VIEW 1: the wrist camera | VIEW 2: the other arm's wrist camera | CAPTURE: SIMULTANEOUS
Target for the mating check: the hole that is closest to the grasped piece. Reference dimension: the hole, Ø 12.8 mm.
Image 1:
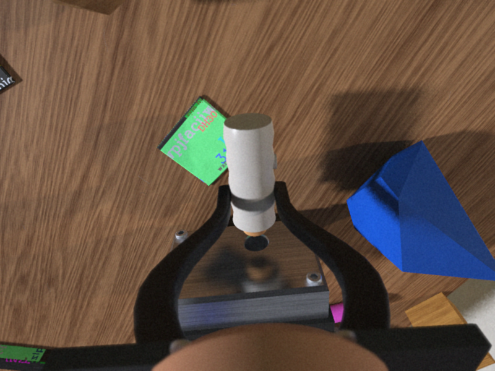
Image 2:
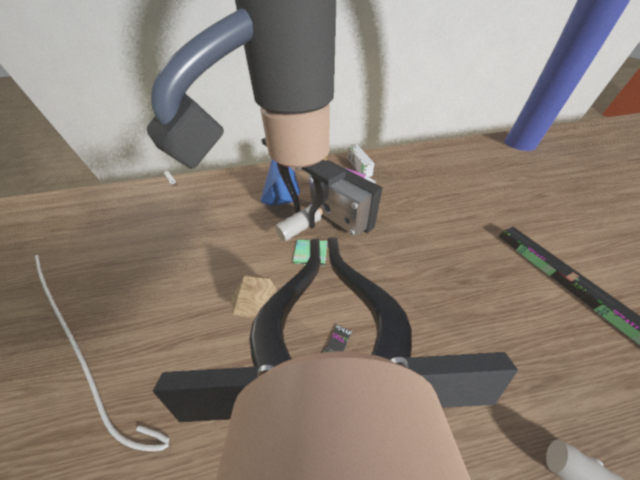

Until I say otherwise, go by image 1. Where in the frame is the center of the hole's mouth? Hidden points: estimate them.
[256, 242]

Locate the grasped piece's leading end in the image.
[254, 228]

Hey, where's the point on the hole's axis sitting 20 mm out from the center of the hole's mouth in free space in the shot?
[252, 212]

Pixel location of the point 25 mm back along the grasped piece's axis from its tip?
[252, 187]

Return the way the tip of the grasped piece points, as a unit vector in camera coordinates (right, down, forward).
[0.06, 0.84, 0.53]

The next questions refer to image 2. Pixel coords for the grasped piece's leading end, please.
[319, 210]

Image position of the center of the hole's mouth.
[326, 207]

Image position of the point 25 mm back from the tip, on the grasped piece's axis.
[302, 219]

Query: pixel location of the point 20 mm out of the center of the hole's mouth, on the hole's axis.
[314, 215]

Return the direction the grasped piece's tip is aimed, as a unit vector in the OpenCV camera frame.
[0.75, -0.50, 0.44]

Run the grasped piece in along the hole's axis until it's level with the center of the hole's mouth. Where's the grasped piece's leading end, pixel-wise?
[326, 205]

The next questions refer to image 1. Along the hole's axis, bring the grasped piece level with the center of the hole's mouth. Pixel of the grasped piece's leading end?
[257, 246]

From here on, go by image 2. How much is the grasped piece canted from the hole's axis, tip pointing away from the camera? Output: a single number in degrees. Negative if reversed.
-1

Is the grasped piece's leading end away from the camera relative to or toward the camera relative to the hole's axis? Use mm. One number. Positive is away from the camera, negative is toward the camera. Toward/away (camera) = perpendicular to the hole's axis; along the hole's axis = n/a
-2.2

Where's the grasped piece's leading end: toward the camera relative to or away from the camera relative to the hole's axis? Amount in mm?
2.2 mm toward

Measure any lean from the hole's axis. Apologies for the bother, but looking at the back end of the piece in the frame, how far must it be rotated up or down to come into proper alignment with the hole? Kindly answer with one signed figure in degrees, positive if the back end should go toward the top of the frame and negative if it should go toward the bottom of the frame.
-3°

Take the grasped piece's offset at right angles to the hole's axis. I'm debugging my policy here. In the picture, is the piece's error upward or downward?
Upward
